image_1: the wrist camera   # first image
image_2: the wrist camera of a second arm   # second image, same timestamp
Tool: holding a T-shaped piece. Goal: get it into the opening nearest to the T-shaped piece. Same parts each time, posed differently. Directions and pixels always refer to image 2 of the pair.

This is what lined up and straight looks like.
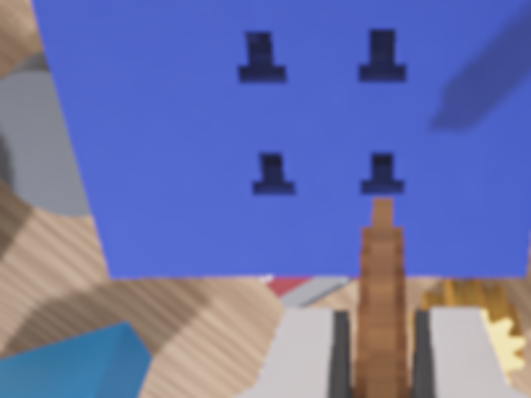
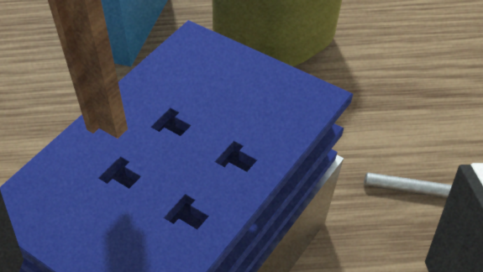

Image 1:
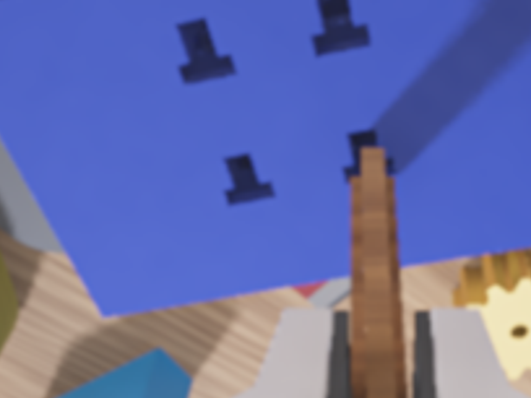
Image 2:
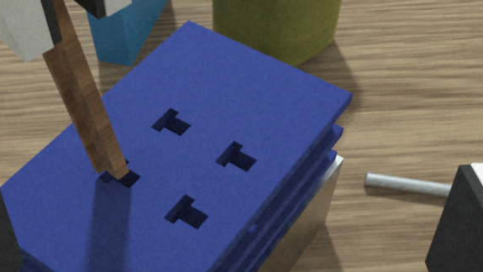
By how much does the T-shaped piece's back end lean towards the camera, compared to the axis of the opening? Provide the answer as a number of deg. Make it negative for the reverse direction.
-8
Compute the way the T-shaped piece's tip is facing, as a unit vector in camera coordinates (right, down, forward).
[0.16, 0.60, 0.78]
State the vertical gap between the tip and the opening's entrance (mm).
2.1 mm

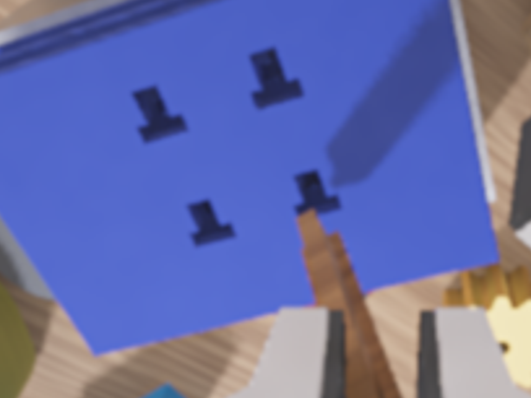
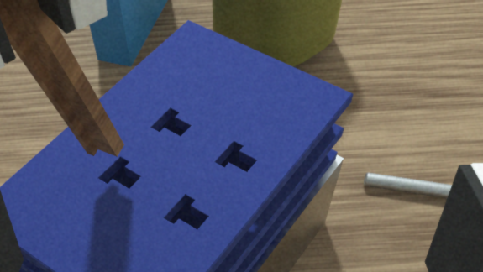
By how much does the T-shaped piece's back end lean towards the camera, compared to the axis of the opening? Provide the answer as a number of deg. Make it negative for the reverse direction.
7
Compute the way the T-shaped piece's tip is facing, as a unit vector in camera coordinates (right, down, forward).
[0.17, 0.36, 0.92]
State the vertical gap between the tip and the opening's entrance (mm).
9.7 mm
